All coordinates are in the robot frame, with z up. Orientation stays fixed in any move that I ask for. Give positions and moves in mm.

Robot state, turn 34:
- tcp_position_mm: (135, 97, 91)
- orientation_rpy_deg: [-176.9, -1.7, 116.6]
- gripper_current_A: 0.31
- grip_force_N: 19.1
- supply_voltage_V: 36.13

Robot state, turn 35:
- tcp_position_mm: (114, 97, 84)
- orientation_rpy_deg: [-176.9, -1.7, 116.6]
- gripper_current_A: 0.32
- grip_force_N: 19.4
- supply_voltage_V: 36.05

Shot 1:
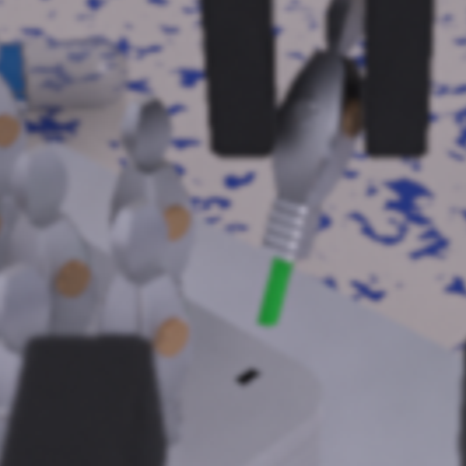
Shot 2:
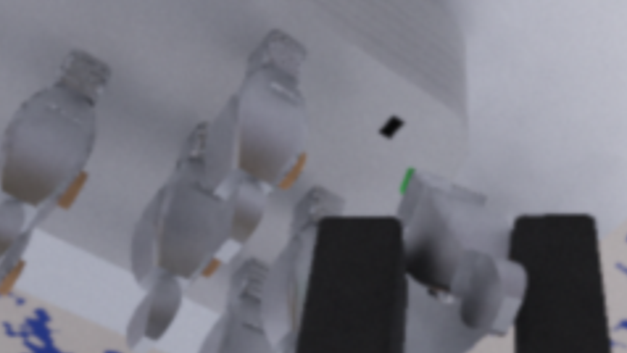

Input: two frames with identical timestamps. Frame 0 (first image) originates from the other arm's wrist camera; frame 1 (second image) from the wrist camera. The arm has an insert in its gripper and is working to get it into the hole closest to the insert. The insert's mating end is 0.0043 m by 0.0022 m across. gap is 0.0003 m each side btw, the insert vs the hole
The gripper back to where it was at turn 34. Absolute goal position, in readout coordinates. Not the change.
(135, 97, 91)
